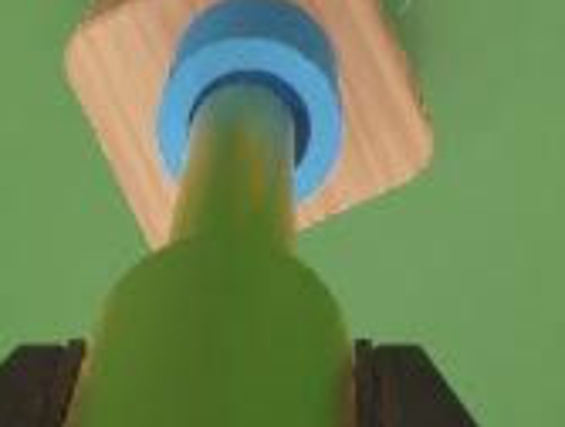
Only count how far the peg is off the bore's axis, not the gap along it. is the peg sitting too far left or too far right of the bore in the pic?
too far left
